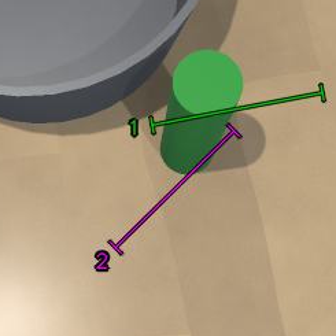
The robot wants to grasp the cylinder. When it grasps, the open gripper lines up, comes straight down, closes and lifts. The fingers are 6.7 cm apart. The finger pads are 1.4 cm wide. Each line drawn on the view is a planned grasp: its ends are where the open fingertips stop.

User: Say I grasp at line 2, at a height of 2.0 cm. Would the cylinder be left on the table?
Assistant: Yes.
